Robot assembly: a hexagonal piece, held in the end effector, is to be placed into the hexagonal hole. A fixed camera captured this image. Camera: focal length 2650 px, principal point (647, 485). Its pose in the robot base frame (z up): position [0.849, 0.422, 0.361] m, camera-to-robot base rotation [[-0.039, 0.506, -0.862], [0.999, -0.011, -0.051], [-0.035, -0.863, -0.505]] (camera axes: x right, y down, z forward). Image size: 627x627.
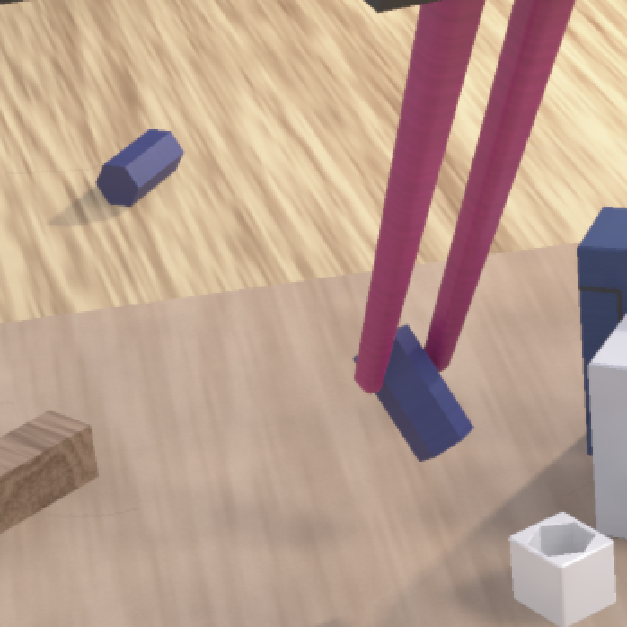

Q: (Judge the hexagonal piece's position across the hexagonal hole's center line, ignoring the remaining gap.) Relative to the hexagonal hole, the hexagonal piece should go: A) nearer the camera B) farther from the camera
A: A

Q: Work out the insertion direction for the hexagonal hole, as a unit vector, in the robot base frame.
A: [0.00, 0.00, -1.00]

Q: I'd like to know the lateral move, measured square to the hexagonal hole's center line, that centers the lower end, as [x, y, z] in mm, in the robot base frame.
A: [27.7, 30.7, 0.0]

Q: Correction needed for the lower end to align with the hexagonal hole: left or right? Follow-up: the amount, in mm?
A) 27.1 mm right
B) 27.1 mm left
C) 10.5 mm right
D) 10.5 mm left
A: A

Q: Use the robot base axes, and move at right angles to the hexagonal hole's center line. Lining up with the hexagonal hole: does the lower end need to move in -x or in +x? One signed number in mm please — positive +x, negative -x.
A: 27.7

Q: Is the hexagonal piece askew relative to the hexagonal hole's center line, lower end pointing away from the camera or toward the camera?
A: Toward

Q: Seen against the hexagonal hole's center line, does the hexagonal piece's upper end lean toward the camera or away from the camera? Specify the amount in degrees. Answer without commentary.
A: Away, 18°

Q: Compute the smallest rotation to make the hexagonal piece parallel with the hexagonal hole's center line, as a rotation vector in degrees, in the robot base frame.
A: [-30, 13, 0]
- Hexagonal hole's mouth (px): (561, 538)
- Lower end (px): (446, 444)
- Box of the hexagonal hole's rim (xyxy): [528, 521, 593, 555]
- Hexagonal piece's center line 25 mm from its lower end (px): (394, 363)
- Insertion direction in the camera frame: [0.04, 0.86, 0.50]
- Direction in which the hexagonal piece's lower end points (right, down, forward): [0.52, 0.83, 0.21]
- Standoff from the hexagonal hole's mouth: 11.5 mm
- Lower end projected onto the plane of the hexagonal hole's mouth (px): (450, 483)
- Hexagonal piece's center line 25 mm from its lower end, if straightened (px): (439, 358)
